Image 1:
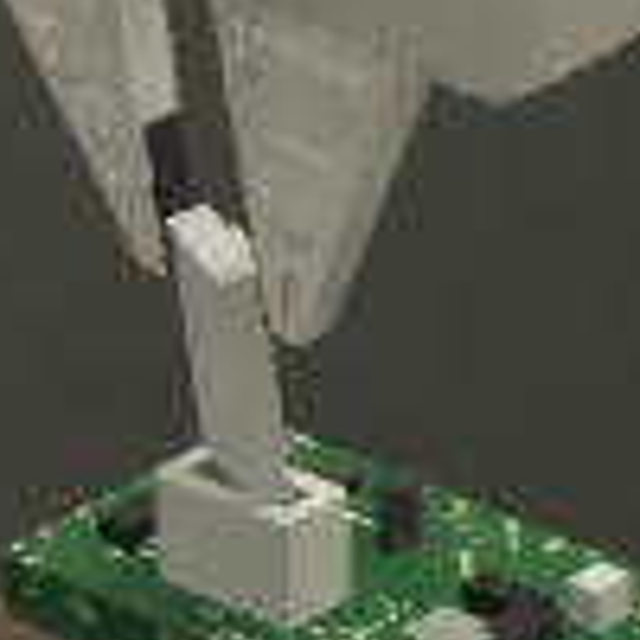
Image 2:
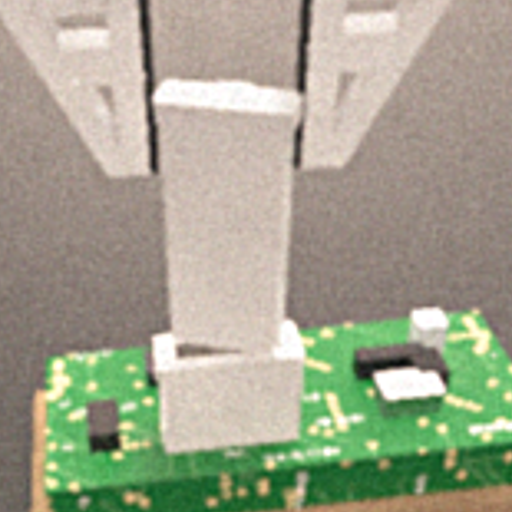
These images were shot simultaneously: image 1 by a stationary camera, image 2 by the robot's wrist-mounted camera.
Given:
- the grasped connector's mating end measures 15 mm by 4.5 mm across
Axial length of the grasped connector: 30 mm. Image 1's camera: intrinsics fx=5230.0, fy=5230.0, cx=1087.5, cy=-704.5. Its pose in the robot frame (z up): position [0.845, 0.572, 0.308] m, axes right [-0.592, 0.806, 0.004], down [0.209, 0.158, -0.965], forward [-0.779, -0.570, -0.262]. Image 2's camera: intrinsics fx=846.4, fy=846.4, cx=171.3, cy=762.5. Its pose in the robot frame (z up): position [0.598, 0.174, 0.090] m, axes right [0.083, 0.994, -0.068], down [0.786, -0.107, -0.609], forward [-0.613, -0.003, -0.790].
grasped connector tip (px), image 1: (249, 475)
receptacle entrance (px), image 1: (249, 481)
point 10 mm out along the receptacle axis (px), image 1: (246, 399)
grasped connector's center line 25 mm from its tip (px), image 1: (218, 280)
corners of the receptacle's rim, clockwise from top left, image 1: (185, 470), (216, 453), (314, 493), (284, 509)
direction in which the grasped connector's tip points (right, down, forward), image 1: [0.07, 0.93, 0.37]
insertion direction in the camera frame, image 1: [0.00, 0.96, 0.26]
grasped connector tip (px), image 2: (227, 340)
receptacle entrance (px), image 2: (227, 346)
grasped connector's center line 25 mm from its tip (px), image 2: (227, 142)
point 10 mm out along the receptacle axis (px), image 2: (226, 271)
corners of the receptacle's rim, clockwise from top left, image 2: (173, 343), (277, 332), (282, 348), (176, 359)
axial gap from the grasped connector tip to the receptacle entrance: 0.8 mm
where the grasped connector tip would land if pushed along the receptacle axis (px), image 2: (227, 346)
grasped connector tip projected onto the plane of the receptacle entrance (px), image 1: (249, 481)
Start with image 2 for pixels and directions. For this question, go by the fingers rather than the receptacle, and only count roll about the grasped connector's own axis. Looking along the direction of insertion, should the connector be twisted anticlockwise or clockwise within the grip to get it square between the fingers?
anticlockwise
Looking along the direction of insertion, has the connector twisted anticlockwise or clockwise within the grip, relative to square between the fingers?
clockwise
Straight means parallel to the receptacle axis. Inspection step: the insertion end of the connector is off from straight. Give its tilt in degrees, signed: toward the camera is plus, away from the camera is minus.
-8°
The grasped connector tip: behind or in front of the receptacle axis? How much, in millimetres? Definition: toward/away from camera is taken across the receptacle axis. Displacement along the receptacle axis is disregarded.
0.0 mm
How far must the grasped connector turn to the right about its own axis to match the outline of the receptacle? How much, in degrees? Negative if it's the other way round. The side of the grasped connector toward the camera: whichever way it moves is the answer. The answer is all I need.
23
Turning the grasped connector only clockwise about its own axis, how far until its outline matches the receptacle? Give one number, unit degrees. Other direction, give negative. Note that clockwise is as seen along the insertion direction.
-23
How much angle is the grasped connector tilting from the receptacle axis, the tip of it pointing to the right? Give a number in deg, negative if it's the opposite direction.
-1
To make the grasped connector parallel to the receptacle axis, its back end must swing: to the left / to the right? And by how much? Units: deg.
left, 1°
